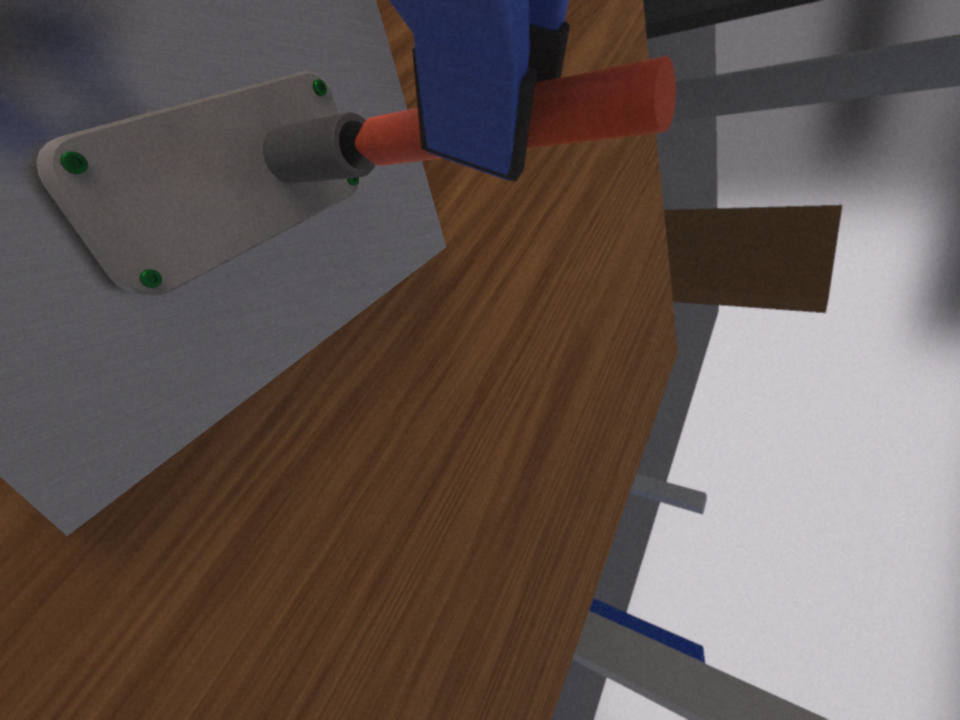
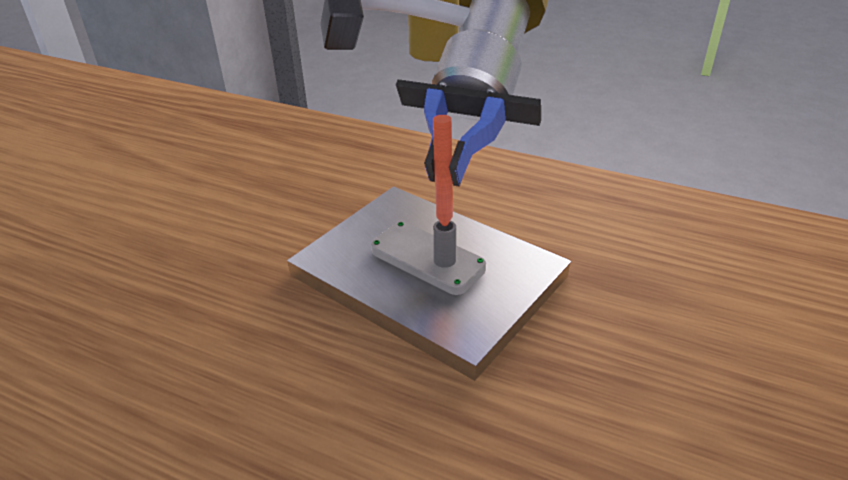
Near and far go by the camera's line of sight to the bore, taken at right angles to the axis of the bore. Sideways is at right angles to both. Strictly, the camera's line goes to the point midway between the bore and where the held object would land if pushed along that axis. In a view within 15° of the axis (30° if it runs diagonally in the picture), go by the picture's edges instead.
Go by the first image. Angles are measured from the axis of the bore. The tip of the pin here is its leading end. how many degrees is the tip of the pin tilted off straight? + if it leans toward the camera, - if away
-2.2°
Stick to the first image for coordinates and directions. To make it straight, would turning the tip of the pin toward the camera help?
Yes
